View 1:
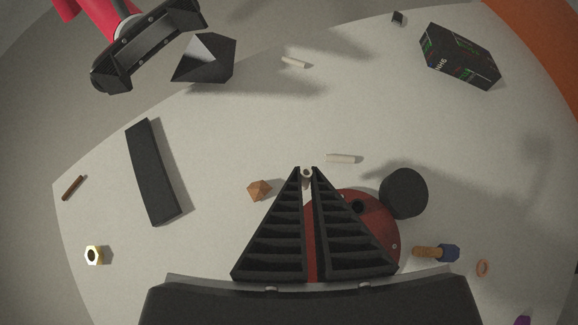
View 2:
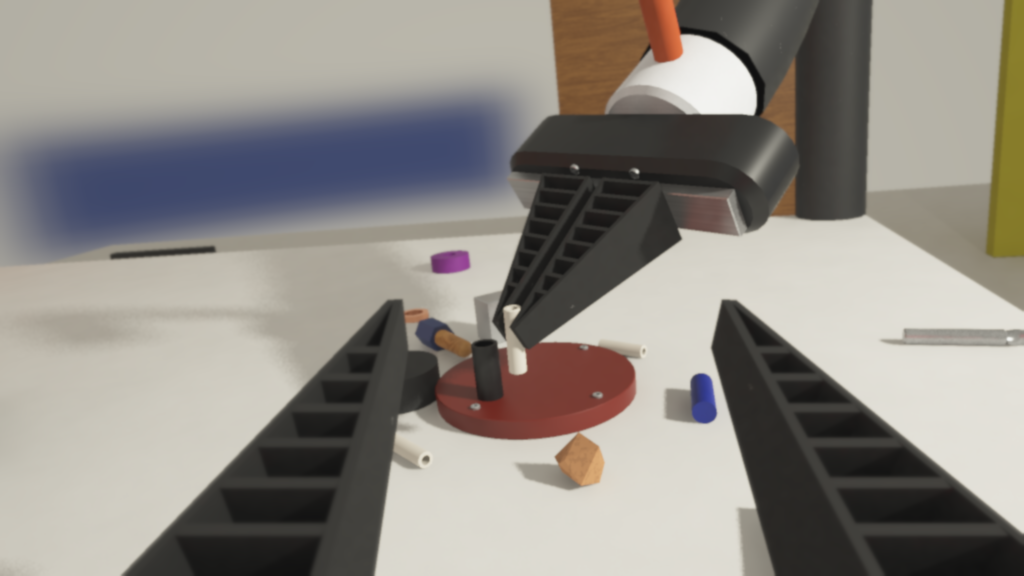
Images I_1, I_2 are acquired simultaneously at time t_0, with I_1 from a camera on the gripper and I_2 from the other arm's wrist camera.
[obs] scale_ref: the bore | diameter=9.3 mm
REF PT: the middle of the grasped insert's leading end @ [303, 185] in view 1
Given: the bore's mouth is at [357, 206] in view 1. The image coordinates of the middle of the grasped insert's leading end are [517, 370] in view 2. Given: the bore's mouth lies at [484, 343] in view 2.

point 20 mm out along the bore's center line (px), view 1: [368, 201]
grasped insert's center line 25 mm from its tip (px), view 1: [306, 173]
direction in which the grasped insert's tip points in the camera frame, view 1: [0.00, 0.39, 0.92]
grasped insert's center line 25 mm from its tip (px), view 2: [513, 315]
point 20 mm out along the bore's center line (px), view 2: [479, 303]
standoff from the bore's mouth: 0.4 mm
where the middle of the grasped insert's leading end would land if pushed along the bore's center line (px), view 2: [518, 371]
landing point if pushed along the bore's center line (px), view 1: [303, 185]
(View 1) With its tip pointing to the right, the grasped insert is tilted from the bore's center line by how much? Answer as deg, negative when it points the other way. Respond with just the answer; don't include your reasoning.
3.6
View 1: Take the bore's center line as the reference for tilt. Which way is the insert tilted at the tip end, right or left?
Right
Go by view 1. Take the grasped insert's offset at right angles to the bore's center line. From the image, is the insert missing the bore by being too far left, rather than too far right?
Yes
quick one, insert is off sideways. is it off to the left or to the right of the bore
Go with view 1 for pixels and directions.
to the left
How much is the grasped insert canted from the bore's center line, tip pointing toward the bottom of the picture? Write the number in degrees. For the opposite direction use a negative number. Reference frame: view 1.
1.8
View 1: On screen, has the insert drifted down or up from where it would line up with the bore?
Up
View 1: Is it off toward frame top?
Yes
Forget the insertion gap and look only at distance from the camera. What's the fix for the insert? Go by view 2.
Move it away from the camera.
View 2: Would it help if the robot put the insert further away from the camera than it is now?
Yes
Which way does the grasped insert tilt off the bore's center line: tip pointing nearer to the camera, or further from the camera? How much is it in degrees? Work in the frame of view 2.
further, 3.9 degrees
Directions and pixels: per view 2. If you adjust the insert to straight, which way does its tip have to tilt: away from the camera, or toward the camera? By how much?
Toward the camera, 3.9 degrees
